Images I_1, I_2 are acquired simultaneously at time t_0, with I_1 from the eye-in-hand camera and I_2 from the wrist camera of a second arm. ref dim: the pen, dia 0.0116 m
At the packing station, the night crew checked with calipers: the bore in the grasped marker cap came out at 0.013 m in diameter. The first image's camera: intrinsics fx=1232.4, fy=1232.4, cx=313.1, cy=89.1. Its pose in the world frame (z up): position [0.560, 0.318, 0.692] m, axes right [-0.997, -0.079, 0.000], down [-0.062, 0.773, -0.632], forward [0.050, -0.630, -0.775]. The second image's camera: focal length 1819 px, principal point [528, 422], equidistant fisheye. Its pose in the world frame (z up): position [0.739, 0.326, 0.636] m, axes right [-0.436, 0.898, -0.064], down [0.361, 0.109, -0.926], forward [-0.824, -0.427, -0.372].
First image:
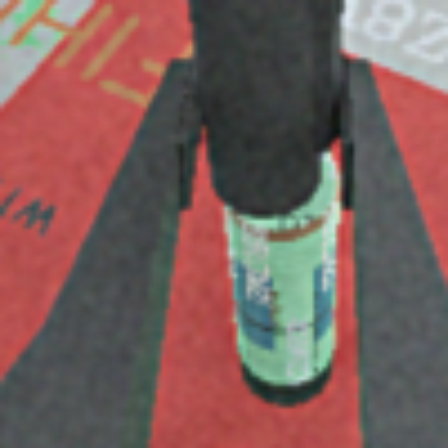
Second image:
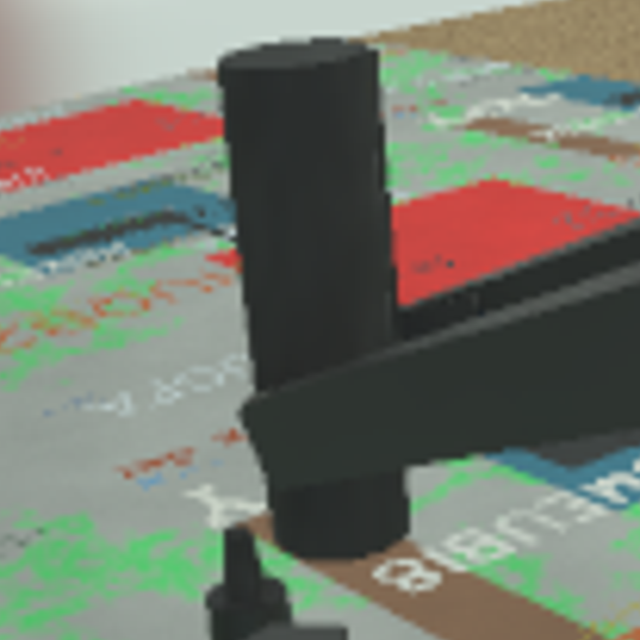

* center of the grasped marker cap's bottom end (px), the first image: [266, 172]
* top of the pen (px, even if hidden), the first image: [277, 98]
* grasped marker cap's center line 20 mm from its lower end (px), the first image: [260, 85]
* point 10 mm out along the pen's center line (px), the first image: [275, 56]
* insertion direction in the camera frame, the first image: [0.00, 0.63, 0.78]
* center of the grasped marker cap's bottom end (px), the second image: [342, 532]
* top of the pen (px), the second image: [237, 530]
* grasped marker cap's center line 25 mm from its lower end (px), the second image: [320, 334]
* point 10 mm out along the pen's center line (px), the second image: [227, 456]
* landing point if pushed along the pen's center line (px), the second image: [344, 549]
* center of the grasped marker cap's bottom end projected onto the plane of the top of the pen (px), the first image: [266, 180]
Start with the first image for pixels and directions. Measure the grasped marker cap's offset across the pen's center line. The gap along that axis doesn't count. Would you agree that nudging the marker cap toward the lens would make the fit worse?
Yes
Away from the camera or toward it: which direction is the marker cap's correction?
Away from the camera.
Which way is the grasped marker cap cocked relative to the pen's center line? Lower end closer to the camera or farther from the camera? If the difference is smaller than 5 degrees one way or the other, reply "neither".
neither
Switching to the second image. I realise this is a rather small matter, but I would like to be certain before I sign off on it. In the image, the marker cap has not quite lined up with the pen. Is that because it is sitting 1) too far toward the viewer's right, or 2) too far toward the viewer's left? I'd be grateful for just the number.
1
